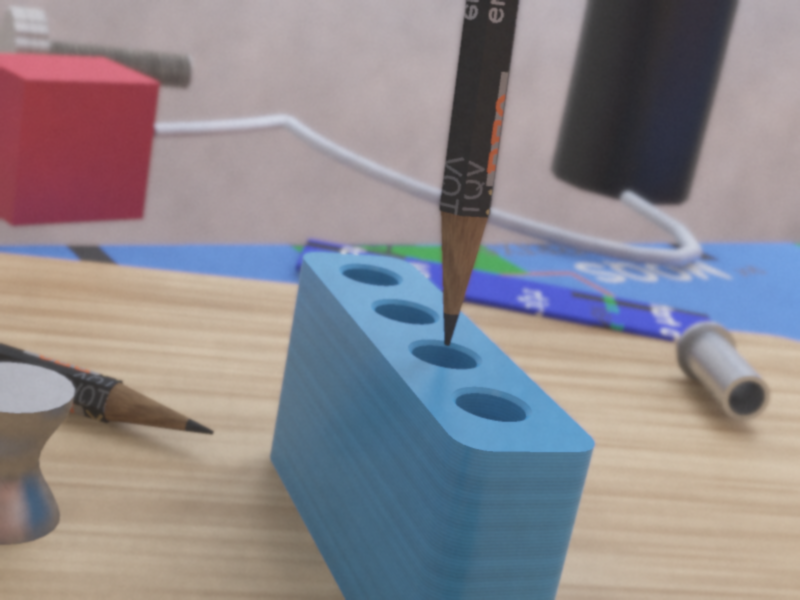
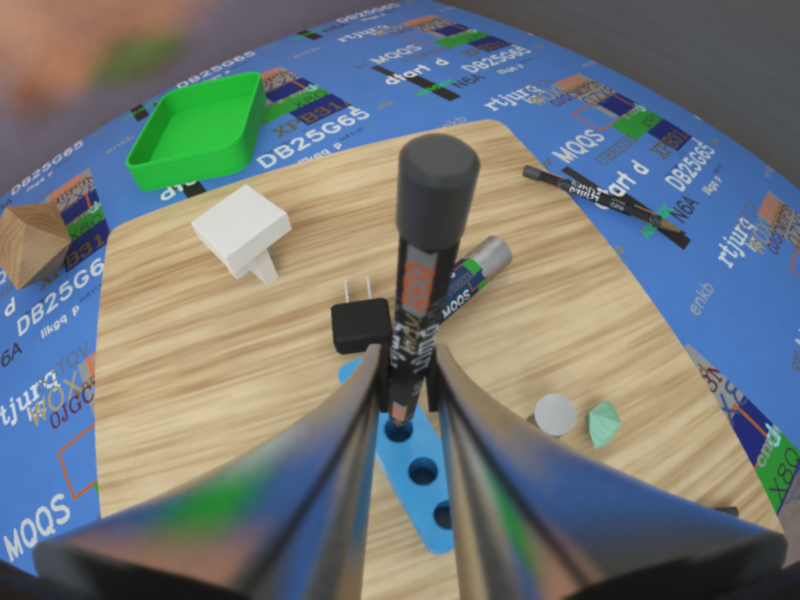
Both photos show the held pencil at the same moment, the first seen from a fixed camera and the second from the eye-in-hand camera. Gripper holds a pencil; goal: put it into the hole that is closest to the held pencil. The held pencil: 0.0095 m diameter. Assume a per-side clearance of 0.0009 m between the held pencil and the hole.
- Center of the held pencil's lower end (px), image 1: [447, 345]
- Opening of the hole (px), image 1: [445, 354]
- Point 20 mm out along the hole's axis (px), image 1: [468, 241]
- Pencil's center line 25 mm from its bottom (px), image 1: [466, 198]
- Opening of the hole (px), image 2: [398, 428]
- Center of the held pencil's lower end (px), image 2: [398, 426]
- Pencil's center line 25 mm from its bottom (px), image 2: [401, 409]
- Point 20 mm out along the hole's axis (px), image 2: [396, 411]
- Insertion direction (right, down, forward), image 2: [0.04, 0.57, 0.82]
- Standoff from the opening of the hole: 1.7 mm
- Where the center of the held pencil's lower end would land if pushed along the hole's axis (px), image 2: [398, 427]
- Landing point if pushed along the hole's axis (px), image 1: [445, 354]

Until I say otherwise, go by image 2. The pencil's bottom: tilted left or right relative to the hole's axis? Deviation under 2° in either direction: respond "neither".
Left

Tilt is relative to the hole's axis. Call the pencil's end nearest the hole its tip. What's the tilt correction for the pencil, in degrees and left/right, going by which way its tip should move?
4° right

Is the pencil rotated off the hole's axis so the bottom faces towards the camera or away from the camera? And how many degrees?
6° away

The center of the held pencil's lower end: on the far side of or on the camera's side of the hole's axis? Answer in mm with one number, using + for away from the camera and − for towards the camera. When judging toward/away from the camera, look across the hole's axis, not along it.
0.2

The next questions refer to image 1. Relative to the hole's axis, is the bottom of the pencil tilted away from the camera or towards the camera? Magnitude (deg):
5° towards

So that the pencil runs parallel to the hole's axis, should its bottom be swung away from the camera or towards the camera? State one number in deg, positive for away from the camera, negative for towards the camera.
5

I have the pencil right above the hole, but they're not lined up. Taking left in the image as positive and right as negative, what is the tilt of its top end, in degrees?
4°

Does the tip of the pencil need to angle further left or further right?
Further left
